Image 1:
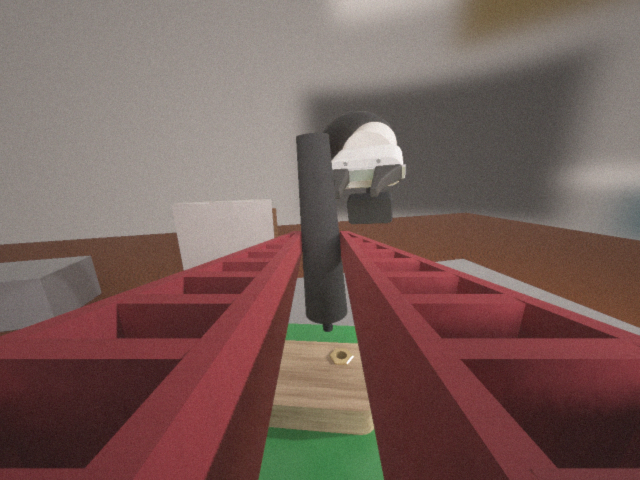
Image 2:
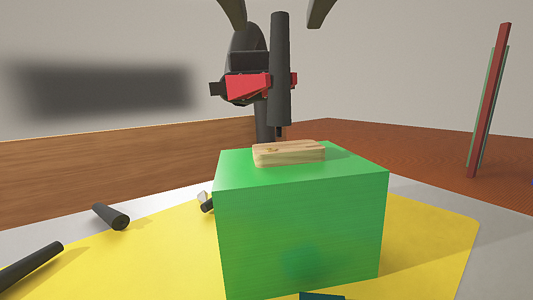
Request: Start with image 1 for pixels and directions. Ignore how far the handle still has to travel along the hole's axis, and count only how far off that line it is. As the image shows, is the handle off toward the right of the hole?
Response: No
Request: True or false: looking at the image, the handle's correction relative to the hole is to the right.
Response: True
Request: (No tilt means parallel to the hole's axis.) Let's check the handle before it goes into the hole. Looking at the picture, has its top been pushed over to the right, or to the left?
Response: Left
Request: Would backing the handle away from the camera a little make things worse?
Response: Yes
